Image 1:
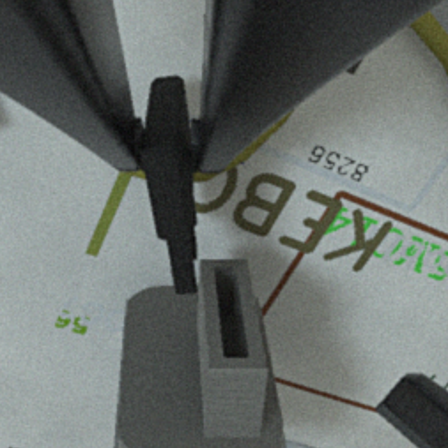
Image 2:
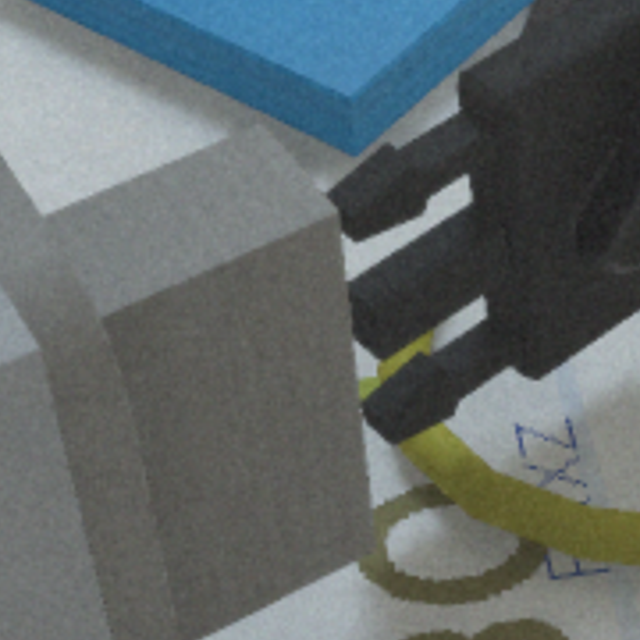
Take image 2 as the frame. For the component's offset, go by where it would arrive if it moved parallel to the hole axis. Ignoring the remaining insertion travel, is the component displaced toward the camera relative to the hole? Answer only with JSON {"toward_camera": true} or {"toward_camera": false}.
{"toward_camera": false}

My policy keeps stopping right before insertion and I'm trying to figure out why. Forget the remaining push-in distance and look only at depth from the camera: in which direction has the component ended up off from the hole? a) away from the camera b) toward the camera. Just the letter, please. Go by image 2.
a

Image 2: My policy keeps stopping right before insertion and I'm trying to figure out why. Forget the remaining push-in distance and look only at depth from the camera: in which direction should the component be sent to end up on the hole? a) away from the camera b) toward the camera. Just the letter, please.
b

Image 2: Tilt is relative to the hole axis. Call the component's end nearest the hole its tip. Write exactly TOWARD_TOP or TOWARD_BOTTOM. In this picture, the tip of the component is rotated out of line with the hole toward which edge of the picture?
TOWARD_BOTTOM

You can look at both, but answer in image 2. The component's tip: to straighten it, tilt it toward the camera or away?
Away, by 4°.

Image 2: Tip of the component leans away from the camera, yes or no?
No

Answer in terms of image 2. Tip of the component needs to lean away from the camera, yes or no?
Yes
